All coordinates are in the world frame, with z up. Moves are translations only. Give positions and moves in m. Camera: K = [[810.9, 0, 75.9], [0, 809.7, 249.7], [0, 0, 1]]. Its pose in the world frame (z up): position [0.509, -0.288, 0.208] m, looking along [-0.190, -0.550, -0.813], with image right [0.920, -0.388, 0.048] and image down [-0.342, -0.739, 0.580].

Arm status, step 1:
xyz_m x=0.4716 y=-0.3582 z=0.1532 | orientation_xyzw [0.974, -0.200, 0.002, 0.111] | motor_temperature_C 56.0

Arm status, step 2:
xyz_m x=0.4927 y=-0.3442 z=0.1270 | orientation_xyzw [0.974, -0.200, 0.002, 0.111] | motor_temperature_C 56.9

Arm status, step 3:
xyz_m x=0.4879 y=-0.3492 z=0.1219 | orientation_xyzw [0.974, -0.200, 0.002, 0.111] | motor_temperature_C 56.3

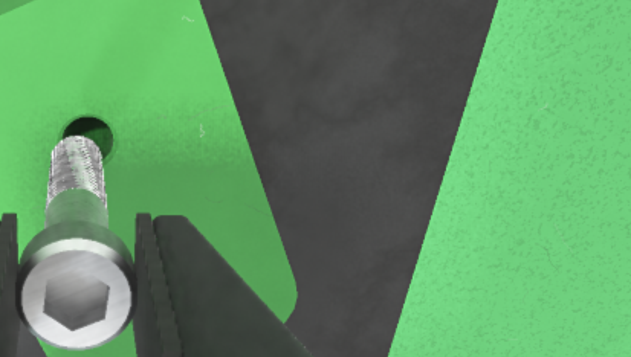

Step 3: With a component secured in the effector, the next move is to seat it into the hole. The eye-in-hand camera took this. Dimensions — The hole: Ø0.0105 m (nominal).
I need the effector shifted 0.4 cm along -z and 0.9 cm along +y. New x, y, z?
x=0.4879 y=-0.3402 z=0.1179
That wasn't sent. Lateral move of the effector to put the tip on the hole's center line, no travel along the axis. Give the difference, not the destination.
x=0.0022 y=-0.0011 z=0.0001
